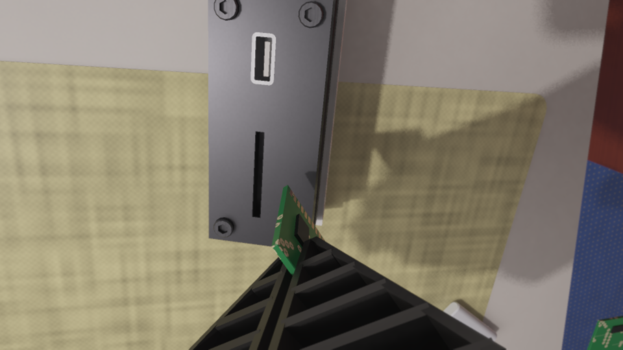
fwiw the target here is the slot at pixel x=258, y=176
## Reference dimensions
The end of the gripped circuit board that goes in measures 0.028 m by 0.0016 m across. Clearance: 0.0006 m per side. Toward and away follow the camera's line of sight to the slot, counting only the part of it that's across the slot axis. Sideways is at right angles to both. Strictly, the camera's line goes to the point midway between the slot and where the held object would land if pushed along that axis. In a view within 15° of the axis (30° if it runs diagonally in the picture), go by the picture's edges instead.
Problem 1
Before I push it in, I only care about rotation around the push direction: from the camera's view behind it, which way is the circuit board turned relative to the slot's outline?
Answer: Counterclockwise
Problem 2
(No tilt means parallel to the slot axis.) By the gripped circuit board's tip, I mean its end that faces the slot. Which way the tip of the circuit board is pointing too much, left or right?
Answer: It points too much to the left.
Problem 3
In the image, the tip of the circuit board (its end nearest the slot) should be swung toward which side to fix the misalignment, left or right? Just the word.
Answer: right
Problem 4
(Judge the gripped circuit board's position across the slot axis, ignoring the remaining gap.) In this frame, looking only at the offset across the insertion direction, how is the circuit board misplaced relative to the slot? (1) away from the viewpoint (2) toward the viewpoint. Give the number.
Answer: 1
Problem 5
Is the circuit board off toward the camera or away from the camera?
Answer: away from the camera
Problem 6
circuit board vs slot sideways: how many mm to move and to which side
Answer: 20.3 mm, left
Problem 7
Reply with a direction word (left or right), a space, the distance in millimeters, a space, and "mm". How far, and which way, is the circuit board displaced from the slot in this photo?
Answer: right 20.3 mm
